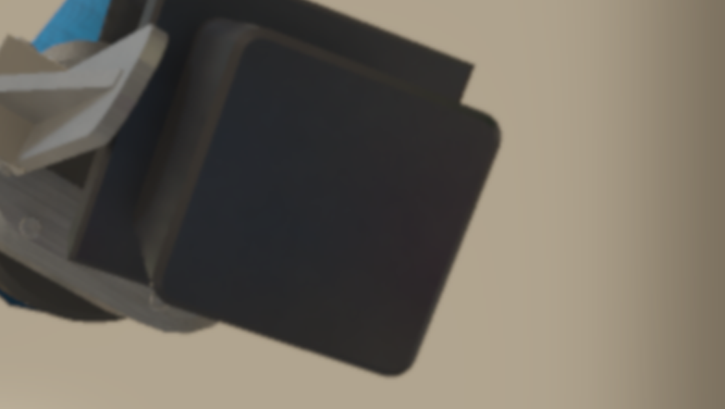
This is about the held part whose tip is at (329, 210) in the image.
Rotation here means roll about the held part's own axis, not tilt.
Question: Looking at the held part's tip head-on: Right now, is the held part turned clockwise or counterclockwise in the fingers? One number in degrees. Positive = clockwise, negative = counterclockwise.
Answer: -12
